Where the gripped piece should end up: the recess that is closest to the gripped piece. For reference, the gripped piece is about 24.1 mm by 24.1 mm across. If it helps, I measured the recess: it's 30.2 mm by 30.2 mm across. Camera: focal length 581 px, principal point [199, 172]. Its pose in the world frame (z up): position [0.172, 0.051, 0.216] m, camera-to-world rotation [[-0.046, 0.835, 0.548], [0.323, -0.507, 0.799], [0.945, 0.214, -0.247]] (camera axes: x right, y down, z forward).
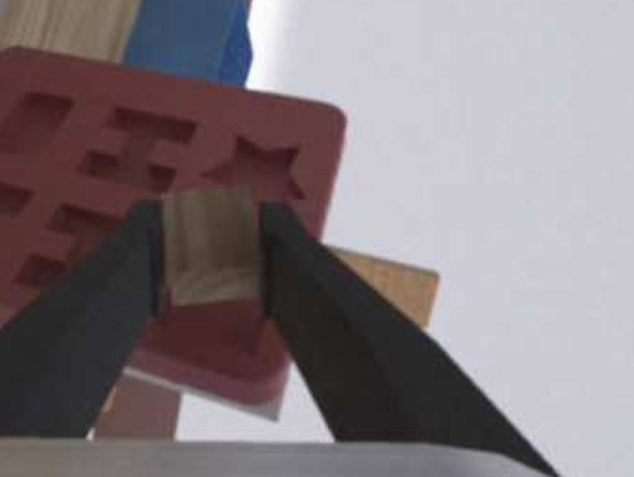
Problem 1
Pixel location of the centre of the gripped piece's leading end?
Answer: [210, 263]
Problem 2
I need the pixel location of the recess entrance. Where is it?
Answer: [215, 289]
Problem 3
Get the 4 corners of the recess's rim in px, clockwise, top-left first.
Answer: [185, 238], [275, 261], [249, 349], [152, 320]
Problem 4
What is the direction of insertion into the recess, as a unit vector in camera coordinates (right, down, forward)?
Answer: [0.06, 0.63, 0.77]
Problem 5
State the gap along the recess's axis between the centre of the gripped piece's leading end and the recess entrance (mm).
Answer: 12 mm
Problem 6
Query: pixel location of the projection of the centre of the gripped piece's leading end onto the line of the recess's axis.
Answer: [213, 269]
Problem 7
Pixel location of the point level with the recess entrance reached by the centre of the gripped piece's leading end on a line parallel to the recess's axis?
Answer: [212, 283]
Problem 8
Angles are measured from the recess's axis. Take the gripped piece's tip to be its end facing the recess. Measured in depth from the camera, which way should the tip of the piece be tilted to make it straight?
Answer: Toward the camera
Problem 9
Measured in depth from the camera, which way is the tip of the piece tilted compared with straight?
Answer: Away from the camera
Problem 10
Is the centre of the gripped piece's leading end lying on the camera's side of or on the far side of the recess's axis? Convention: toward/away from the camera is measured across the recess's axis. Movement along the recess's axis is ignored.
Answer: Far side
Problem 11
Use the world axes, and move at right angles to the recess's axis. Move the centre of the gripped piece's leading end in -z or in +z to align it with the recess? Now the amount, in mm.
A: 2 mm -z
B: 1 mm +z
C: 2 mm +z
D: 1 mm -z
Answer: C
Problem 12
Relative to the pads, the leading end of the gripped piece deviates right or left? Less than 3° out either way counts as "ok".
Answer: ok
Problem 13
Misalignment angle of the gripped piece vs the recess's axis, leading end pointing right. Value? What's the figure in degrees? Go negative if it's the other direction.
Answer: -2.1
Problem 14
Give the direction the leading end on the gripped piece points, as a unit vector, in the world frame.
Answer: [0.94, 0.35, -0.05]
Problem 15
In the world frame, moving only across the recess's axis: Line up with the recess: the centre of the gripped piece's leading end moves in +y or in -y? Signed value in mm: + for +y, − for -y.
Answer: -2
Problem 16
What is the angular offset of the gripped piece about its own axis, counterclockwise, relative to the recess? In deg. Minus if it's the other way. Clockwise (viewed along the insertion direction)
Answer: +25.1
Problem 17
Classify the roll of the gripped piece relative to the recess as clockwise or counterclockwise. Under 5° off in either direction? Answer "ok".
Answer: Counterclockwise
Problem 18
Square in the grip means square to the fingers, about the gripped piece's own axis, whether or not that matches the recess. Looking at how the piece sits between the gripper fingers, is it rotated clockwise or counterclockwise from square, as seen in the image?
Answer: Counterclockwise
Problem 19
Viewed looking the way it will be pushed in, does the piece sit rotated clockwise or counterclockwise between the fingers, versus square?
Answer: counterclockwise
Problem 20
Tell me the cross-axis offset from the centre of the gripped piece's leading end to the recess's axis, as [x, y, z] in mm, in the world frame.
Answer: [0.6, -1.7, 1.7]
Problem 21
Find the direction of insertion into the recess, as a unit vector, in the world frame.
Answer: [0.95, 0.32, 0.00]
